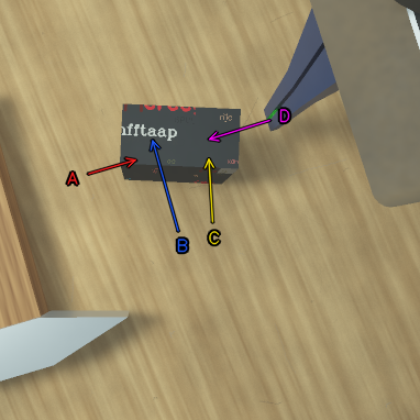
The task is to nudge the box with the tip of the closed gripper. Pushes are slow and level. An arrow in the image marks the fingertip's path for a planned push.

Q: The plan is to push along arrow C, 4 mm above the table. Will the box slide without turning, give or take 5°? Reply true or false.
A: false
